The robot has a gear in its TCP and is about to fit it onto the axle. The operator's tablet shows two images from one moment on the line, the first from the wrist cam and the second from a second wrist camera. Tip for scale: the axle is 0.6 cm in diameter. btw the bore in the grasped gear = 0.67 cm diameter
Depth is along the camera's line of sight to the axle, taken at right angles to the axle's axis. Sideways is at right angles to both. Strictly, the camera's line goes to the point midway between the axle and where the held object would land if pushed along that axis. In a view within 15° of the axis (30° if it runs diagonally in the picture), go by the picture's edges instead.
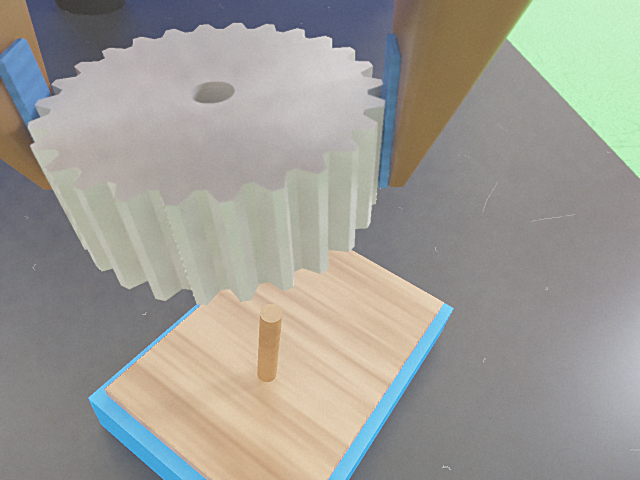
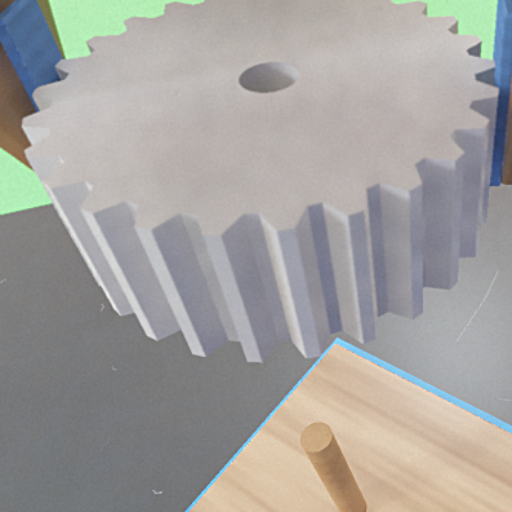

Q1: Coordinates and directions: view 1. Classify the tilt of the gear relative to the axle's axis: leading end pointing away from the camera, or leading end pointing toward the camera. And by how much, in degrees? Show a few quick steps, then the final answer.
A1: Leading end at (230, 188)
10 mm back along its center line: (221, 140)
If it were straight, that would be at (229, 140)
The difference has a component of 0.4 px away from the camera
At about 3.56 px/mm, that's 0.4 / 3.56 = 0.1 mm
Its back end leans asin(0.1 / 10) = 1° that way, so its leading end points toward the camera
Answer: Toward, 1°
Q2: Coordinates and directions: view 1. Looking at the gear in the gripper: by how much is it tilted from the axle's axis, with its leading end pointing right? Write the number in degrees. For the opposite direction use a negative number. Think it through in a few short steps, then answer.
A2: Leading end at (230, 188)
10 mm back along its center line: (221, 140)
If it were straight, that would be at (229, 140)
The difference has a component of 8.2 px left
At about 6.26 px/mm, that's 8.2 / 6.26 = 1.3 mm
Its back end leans asin(1.3 / 10) = 7° that way, so its leading end points right
Answer: 7
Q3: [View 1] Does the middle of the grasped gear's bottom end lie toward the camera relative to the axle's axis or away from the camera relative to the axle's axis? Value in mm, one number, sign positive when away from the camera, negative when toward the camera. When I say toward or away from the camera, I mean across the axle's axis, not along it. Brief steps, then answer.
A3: View 1: leading end at (230, 188), axle at (271, 313)
View 2: leading end at (293, 202), axle at (316, 436)
Let g be the gap along the axis, d the offset away from view 1's camera, and s the offset to the right in view 1
s ≈ -9.2 mm
In view 1 it looks 21.5 mm out along the axis: 0.59 g + 0.81 d + 0.05 s = 21.5
In view 2 it looks 28.3 mm out along the axis: 0.55 g - 0.75 d + 0.37 s = 28.3
Solving: g = 47.5 mm, d = -7.5 mm
Answer: -7.5
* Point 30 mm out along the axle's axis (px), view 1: (277, 231)
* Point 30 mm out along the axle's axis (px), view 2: (263, 336)
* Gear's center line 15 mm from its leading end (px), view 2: (274, 104)
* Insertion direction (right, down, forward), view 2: [0.15, 0.68, 0.72]
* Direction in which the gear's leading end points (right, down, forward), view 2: [0.02, 0.69, 0.72]
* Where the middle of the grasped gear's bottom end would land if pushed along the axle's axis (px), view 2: (365, 394)
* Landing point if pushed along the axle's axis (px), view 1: (234, 337)
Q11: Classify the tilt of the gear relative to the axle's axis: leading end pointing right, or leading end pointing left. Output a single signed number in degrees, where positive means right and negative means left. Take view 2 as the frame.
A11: -7
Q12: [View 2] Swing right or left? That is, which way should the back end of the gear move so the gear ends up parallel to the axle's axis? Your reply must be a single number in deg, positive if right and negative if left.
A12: -7
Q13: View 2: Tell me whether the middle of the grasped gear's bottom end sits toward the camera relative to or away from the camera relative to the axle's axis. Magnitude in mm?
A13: Away, 3.7 mm
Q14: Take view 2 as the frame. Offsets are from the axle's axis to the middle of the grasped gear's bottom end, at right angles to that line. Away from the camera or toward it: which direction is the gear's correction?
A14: Toward the camera.
